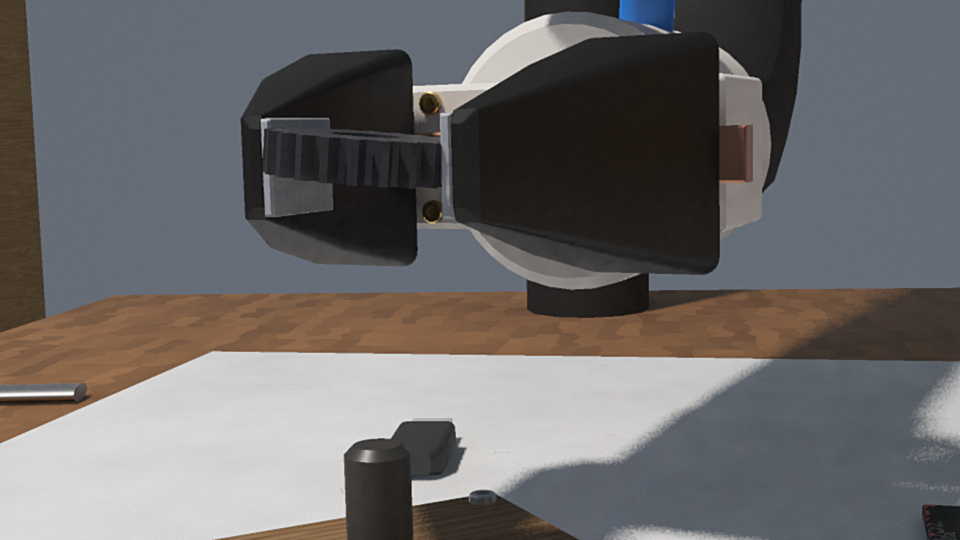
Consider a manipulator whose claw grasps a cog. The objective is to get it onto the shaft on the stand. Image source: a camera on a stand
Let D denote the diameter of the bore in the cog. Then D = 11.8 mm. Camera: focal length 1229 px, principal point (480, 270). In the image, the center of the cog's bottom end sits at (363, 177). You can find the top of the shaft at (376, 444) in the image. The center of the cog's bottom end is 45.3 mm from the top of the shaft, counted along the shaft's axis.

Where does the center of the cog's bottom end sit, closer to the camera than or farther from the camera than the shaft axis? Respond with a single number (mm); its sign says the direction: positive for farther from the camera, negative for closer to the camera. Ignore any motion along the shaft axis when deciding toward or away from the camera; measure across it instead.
0.4
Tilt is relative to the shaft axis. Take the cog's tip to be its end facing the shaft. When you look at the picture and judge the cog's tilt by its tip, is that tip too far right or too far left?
The tip is too far left.
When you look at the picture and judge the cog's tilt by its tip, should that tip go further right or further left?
The tip should go further right.
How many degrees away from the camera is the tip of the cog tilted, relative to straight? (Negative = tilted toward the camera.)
3°
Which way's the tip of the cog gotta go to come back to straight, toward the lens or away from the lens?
Toward
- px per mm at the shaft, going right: 5.9
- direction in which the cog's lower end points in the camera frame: [-0.07, 0.99, 0.15]
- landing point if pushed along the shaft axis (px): (372, 443)
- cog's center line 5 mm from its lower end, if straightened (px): (362, 147)
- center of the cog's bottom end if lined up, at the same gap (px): (367, 177)
